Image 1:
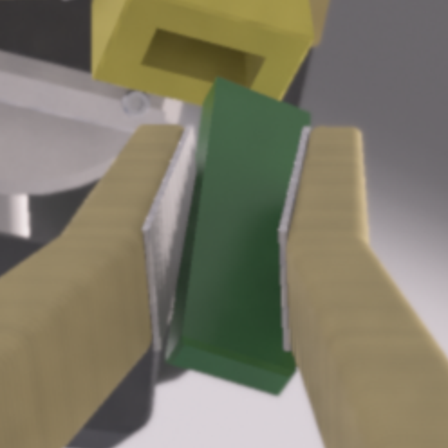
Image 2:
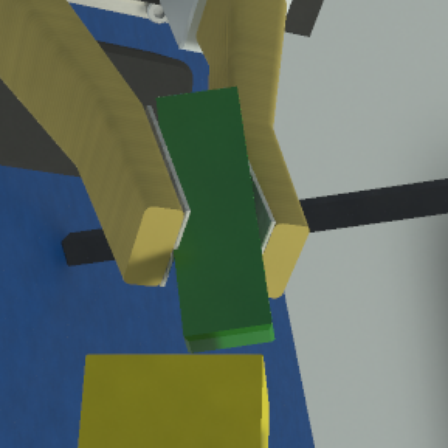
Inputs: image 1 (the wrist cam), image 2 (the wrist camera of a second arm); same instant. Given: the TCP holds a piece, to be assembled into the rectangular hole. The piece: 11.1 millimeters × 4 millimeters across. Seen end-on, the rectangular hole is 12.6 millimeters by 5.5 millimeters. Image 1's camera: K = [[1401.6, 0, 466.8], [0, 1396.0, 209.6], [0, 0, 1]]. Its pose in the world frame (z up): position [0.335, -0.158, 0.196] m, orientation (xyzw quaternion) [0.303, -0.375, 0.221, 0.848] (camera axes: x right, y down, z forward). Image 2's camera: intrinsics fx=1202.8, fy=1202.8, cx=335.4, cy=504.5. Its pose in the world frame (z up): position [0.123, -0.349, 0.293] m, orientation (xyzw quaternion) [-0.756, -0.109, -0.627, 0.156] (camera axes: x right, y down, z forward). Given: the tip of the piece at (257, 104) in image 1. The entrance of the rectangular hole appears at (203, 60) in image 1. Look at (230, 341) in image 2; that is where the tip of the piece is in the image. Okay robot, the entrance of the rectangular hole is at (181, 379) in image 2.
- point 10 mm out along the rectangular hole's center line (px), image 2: (185, 308)
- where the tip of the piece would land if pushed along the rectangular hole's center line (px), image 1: (254, 71)
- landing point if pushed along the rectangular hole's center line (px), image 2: (228, 380)
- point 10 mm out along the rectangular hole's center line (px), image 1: (208, 122)
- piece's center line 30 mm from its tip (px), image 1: (237, 304)
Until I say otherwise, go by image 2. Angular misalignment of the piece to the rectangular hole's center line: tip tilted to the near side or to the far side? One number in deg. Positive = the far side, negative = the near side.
-2
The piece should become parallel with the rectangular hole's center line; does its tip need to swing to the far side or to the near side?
far side
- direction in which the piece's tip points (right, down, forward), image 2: [0.15, 0.92, -0.37]
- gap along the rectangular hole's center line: 5.5 mm
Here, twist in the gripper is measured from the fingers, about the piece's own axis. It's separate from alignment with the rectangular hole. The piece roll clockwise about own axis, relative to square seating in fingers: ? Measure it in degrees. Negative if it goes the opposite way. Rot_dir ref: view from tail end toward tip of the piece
28
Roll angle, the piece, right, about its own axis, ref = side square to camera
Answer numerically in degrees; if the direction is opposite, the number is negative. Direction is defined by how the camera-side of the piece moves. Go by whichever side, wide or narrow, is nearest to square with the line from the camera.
-3
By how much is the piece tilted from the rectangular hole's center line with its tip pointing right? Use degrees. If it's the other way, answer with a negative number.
8
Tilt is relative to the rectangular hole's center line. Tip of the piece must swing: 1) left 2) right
1
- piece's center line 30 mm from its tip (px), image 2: (204, 147)
